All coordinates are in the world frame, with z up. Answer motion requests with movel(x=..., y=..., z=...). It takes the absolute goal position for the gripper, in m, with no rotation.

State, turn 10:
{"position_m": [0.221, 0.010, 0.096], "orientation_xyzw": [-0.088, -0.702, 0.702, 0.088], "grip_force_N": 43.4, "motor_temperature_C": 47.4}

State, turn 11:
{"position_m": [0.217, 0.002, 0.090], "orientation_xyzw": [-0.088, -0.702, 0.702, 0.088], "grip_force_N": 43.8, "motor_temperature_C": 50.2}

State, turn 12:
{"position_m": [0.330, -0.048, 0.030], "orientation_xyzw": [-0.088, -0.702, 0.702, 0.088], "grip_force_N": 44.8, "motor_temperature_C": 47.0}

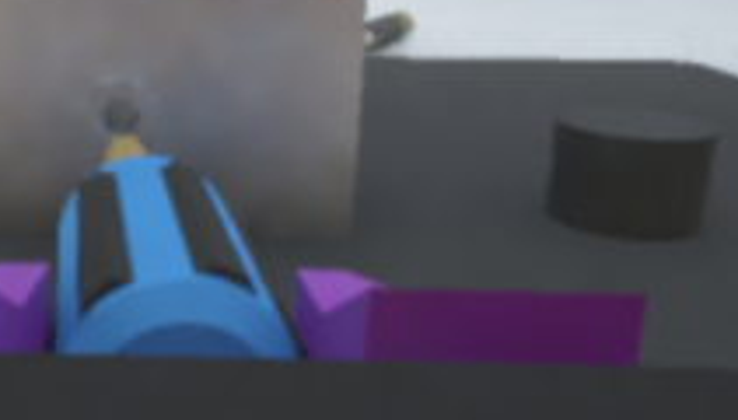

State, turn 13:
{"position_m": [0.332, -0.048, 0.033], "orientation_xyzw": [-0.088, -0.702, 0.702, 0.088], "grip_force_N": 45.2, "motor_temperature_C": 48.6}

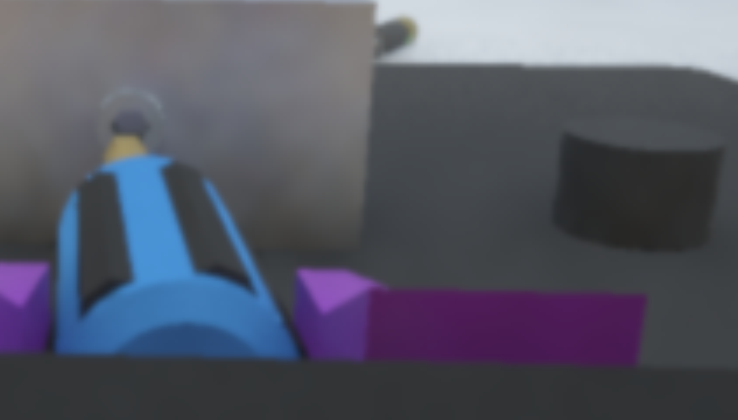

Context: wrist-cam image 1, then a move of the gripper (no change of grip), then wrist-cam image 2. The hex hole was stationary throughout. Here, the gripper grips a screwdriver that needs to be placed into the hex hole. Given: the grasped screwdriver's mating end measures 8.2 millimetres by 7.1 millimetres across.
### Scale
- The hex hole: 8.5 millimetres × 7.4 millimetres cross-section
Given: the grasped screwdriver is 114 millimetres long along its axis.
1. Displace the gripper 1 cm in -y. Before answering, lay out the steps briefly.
Now at [0.332, -0.048, 0.033]
Move by [0.000, -0.010, 0.000]
x: 0.332 + 0.000 = 0.332
y: -0.048 - 0.010 = -0.058
z: 0.033 + 0.000 = 0.033
=> movel(x=0.332, y=-0.058, z=0.033)
